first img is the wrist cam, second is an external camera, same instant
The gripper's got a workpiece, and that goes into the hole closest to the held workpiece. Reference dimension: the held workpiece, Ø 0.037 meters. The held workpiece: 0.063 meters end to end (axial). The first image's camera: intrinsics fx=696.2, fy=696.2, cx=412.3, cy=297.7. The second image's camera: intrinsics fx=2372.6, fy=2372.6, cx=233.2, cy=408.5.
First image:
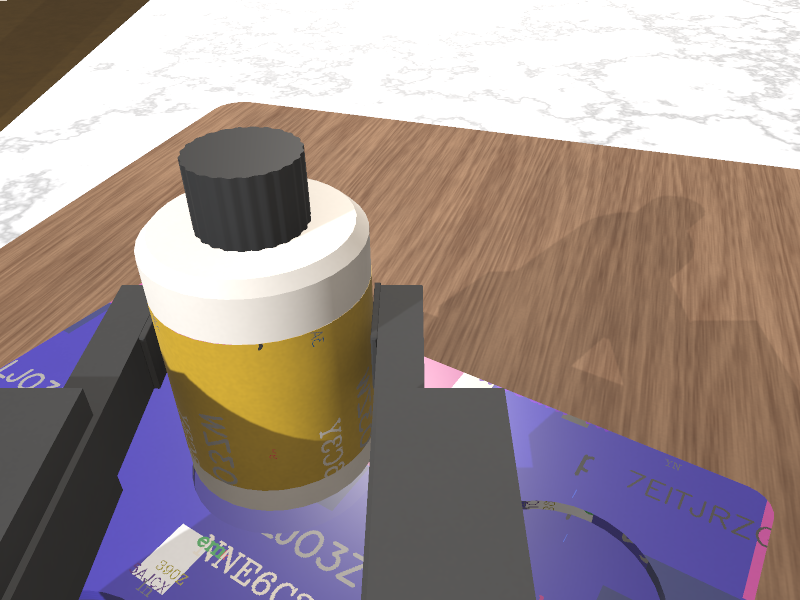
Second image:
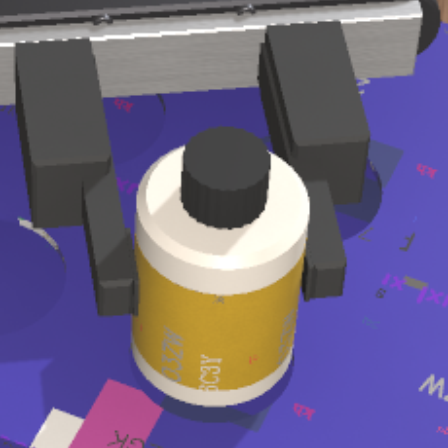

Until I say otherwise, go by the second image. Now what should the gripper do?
It's lined up and straight, so push it straight in.
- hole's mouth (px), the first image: [287, 454]
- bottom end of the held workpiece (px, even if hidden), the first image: [287, 440]
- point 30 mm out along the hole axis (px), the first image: [270, 340]
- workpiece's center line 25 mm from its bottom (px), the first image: [272, 346]
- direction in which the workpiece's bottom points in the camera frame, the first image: [0.00, 0.81, 0.59]
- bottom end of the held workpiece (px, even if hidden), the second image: [211, 347]
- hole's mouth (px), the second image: [211, 356]
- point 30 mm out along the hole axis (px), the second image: [218, 272]
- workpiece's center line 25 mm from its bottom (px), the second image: [217, 276]
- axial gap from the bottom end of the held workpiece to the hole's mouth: 0.38 cm
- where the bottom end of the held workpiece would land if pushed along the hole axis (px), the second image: [210, 357]
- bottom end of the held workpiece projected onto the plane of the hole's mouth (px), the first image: [289, 453]

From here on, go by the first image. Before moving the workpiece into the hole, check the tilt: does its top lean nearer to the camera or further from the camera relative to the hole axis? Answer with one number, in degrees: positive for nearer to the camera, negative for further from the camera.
1

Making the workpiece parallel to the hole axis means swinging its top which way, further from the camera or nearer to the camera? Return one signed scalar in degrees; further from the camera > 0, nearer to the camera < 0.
1
